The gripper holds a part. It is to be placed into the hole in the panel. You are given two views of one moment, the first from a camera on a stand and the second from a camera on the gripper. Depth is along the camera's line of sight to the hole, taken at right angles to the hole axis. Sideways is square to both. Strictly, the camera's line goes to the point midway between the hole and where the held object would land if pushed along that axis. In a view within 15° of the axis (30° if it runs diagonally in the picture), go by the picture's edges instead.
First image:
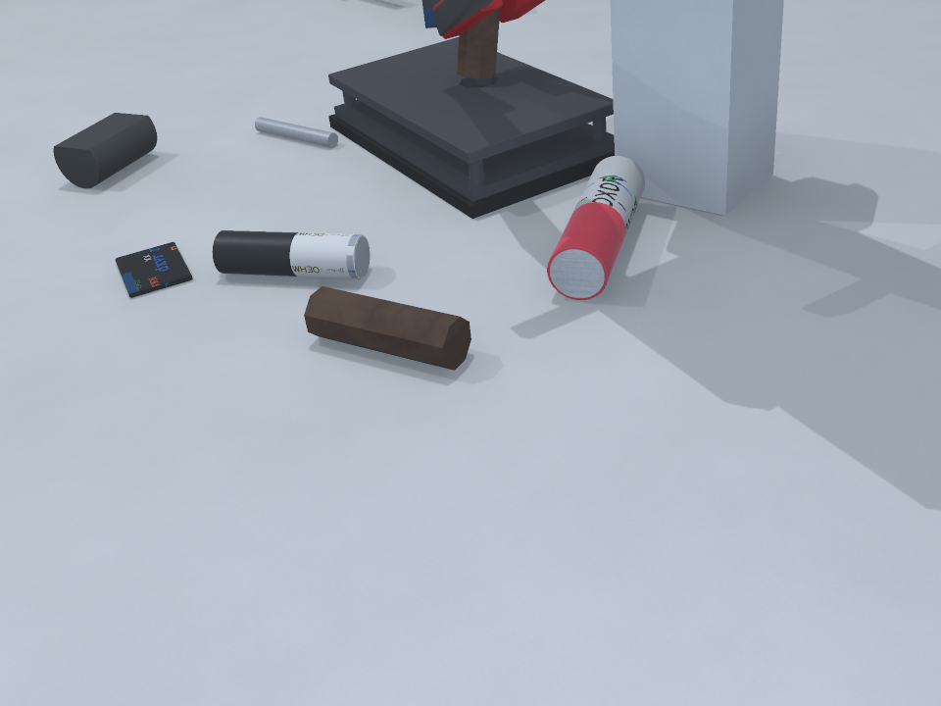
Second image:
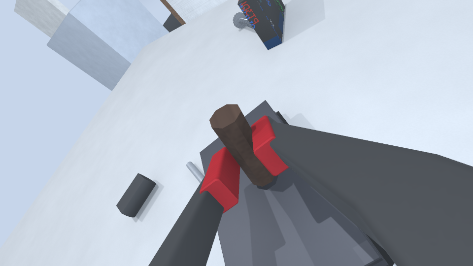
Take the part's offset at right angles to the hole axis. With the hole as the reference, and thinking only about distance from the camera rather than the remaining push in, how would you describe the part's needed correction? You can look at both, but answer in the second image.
Closer to the camera
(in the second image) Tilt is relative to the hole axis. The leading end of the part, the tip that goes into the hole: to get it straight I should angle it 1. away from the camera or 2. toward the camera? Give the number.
2
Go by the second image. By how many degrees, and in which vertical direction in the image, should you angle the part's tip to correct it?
11° up
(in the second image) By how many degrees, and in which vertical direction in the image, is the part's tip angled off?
11° down
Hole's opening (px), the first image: (478, 81)
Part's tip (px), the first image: (476, 74)
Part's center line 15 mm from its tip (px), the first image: (478, 35)
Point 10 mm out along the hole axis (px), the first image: (476, 56)
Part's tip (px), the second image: (262, 174)
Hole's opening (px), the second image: (266, 176)
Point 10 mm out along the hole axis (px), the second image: (256, 169)
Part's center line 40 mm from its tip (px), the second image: (232, 127)
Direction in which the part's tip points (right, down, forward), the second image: [0.42, 0.64, 0.64]
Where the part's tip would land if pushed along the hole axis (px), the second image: (265, 176)
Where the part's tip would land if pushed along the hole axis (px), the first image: (476, 81)
